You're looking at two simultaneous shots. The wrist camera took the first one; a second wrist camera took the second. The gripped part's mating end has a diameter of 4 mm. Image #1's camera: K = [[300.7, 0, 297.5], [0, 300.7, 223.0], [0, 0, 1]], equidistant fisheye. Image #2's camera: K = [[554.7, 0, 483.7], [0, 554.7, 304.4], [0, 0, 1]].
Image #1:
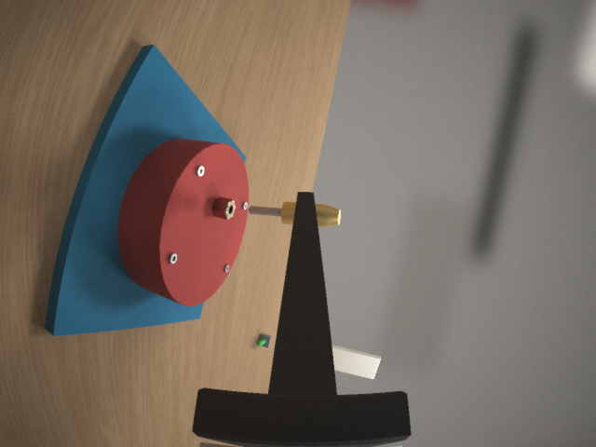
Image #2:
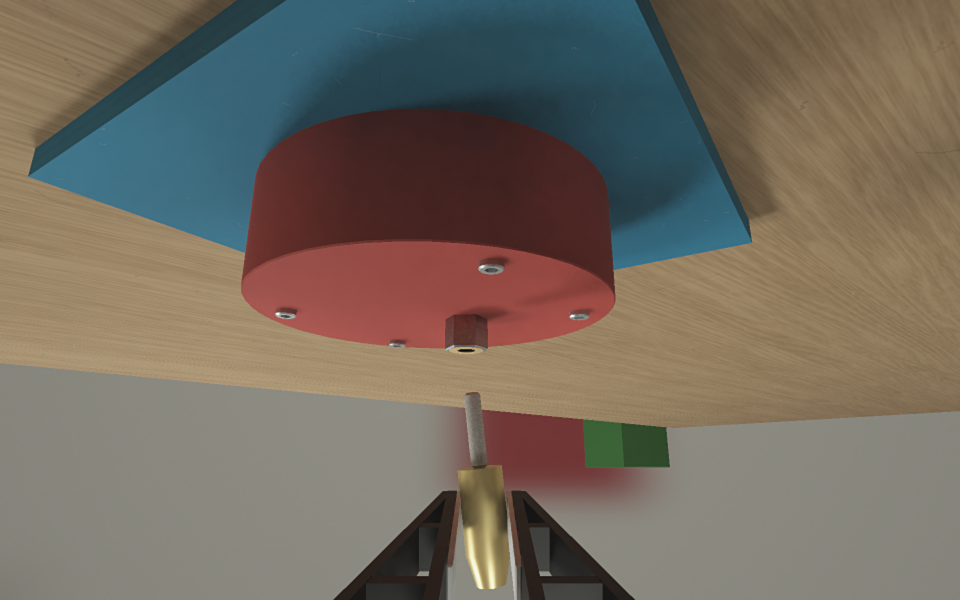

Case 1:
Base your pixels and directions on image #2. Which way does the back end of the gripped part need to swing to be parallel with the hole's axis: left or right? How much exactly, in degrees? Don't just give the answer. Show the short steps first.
Tip at (471, 392)
30 mm back along its center line: (485, 520)
If it were straight, that would be at (470, 522)
The difference has a component of 14.2 px right
At about 4.27 px/mm, that's 14.2 / 4.27 = 3.3 mm
Its back end leans asin(3.3 / 30) = 6° that way, so its tip points left
So: 6° left

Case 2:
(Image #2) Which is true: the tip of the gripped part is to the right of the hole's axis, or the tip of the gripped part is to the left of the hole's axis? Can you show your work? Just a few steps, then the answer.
Tip at (471, 392), hole at (466, 350)
Gap along the axis ≈ 10.3 mm
Pushed straight in, it lands at (472, 351)
Its miss has a component of 5.8 px right
Scale that way ≈ 3.98 px/mm
Offset = 5.8 / 3.98 = 1.5 mm
So: Right

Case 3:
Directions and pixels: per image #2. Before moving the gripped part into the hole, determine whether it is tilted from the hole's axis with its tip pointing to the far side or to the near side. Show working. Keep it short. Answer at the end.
If it were straight, the gripped part would be seen about 82° from end-on
It's seen about 86° from end-on
Its back end leans 86 - 82 = 4° to the far side, so its tip points to the near side
So: Near side

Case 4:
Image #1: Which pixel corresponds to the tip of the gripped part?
(249, 209)

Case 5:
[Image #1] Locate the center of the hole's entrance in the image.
(230, 209)

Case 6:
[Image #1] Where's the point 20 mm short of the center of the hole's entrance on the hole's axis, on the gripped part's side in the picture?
(267, 218)

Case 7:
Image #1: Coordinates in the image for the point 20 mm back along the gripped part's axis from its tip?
(288, 213)

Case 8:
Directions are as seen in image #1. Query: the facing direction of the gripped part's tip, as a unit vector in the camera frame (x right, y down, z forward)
[-0.96, -0.09, 0.25]

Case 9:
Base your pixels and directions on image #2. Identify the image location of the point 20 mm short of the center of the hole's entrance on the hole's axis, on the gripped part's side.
(465, 432)

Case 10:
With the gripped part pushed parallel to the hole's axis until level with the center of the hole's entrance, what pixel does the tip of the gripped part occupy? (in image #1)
(231, 205)
